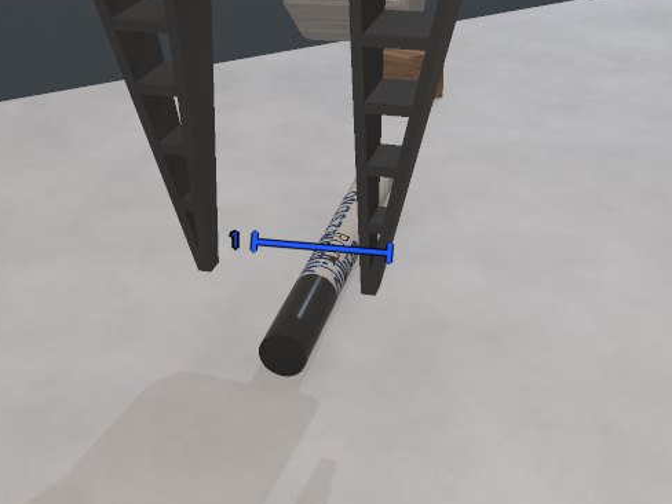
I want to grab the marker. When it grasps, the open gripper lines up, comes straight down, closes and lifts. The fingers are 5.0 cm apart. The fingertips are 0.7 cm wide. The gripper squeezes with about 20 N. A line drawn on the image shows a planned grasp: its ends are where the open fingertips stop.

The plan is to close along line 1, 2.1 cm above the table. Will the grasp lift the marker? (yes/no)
no
